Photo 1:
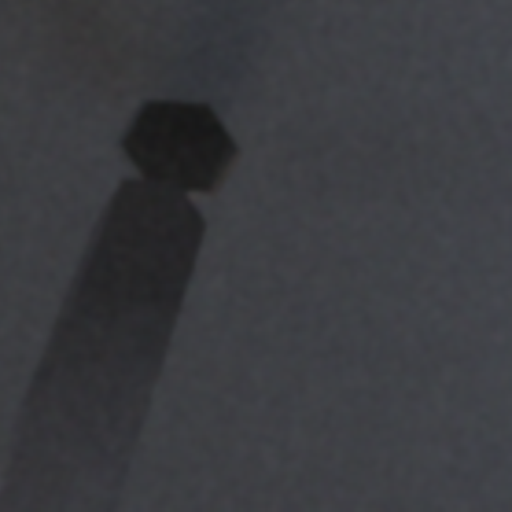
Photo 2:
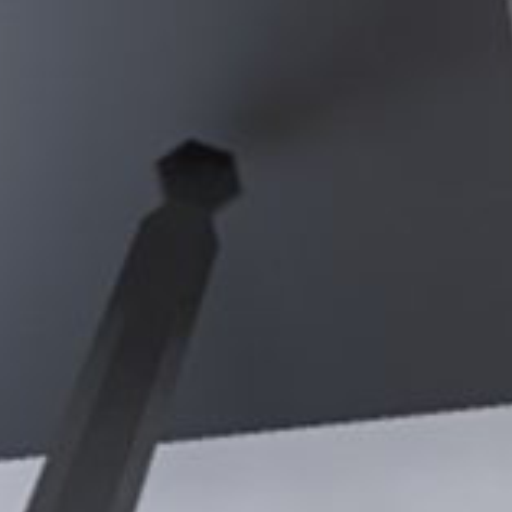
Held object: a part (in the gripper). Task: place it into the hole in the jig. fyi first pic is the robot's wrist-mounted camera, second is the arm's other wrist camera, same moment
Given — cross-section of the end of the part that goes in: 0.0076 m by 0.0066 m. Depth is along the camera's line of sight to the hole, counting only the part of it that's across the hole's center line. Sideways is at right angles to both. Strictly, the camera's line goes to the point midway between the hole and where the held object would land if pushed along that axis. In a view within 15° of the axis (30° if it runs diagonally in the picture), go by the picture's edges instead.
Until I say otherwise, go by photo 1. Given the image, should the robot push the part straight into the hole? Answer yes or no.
Yes. It's lined up and straight, so push it straight in.

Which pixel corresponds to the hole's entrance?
[178, 150]

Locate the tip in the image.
[153, 218]

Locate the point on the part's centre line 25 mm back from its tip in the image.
[66, 458]

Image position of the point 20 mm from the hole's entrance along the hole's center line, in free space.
[118, 316]

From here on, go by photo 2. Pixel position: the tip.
[181, 230]

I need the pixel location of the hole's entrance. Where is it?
[198, 179]

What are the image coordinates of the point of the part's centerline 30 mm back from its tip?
[103, 449]

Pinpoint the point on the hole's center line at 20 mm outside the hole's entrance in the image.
[154, 301]

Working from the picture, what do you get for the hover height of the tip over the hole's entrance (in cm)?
0.9 cm

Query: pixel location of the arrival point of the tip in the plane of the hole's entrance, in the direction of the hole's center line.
[199, 179]

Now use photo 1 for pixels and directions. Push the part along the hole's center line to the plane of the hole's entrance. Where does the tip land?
[178, 149]
